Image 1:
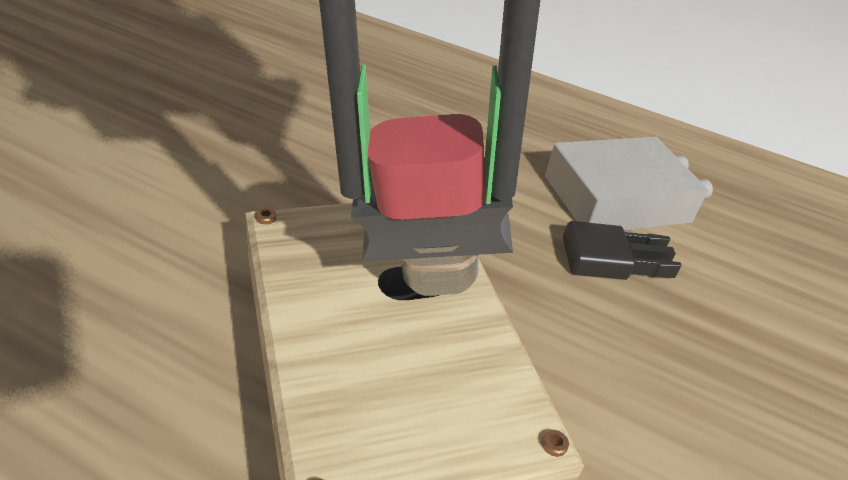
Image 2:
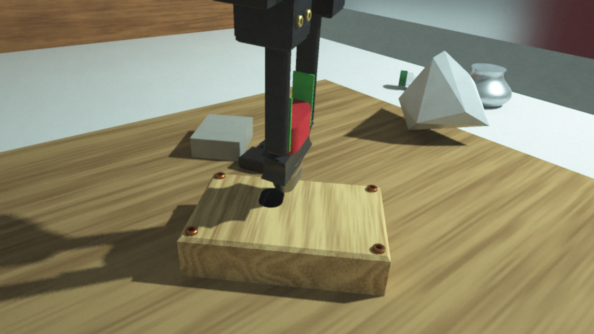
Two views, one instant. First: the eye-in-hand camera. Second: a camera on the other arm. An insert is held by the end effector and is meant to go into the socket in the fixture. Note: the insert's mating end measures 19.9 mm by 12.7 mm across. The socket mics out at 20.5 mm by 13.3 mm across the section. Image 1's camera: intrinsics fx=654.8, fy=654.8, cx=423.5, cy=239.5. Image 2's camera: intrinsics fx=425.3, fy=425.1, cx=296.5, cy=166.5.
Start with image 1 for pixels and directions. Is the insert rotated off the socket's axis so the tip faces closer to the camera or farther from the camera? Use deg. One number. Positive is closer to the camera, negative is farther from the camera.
-6
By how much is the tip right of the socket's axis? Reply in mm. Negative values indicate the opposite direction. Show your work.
Tip at (441, 279), socket at (414, 281)
Gap along the axis ≈ 8.0 mm
Pushed straight in, it lands at (437, 300)
Its miss has a component of 26.4 px right
Scale that way ≈ 3.62 px/mm
Offset = 26.4 / 3.62 = 7.3 mm
=> +7.3
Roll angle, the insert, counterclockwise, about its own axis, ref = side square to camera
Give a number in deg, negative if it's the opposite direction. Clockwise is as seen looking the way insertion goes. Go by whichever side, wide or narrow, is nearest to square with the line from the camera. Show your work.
Across its tip, its midline runs from (410, 281) to (473, 277)
Square to the camera, that would run from (410, 283) to (472, 275)
So it's rolled about 5° clockwise
=> -5
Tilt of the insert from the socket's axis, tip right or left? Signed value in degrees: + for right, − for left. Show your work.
Tip at (441, 279)
30 mm back along its center line: (431, 195)
If it were straight, that would be at (459, 188)
The difference has a component of 26.5 px left
At about 4.27 px/mm, that's 26.5 / 4.27 = 6.2 mm
Its top leans asin(6.2 / 30) = 12° that way, so its tip points right
=> +12
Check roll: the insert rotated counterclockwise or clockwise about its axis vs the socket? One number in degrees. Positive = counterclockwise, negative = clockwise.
-17
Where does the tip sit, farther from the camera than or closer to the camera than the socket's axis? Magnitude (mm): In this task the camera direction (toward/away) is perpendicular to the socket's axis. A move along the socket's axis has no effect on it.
5.4 mm closer
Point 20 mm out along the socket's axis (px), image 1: (422, 227)
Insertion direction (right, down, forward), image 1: [-0.12, 0.75, 0.65]
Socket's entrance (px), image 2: (271, 197)
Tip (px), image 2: (287, 182)
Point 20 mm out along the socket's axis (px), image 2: (272, 165)
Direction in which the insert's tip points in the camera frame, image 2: [-0.03, 0.74, 0.67]
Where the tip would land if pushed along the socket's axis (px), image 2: (286, 194)
